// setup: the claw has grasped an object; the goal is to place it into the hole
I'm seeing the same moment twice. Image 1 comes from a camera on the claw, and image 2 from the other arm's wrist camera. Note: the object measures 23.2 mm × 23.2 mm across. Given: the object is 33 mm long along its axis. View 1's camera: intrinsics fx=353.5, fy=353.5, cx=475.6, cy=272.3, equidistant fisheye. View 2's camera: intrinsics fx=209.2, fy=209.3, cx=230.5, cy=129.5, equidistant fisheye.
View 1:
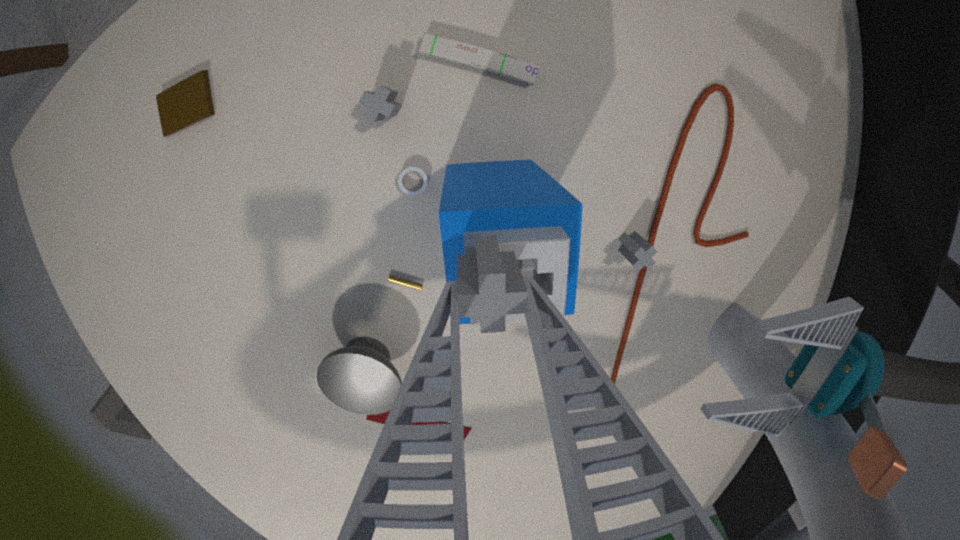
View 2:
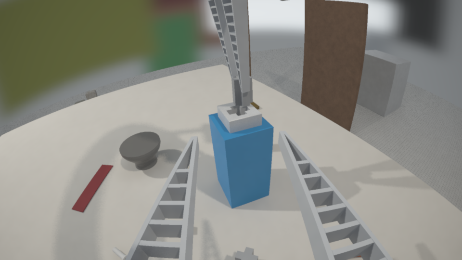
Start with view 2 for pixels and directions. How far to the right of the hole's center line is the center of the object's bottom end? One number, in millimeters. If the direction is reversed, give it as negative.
6.2
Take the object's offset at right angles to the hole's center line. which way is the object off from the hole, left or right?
right
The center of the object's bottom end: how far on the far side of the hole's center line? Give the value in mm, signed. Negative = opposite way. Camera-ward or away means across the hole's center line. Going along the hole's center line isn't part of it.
19.8
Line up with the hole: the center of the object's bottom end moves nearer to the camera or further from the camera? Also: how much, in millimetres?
nearer, 19.8 mm
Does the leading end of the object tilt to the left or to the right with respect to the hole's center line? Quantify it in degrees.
right, 0.1 deg
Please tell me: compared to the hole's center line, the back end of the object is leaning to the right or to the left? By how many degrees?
left, 0.1 deg
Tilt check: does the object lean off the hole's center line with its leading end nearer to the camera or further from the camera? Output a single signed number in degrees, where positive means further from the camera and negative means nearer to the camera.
-0.4
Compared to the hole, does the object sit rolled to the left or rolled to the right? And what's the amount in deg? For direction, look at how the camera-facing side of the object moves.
left, 1.2 deg
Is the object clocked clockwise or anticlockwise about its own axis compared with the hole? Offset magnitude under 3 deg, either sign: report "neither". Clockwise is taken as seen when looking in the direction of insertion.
neither
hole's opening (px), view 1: (524, 286)
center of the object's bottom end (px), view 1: (486, 262)
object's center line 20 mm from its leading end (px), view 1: (489, 286)
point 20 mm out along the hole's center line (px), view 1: (532, 311)
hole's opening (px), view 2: (238, 110)
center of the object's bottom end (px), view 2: (243, 102)
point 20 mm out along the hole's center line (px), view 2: (237, 94)
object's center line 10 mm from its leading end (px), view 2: (242, 95)
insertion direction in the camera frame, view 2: [0.07, 0.84, 0.53]
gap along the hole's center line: 0.2 mm
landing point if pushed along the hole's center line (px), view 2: (243, 102)
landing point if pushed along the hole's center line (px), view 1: (486, 261)
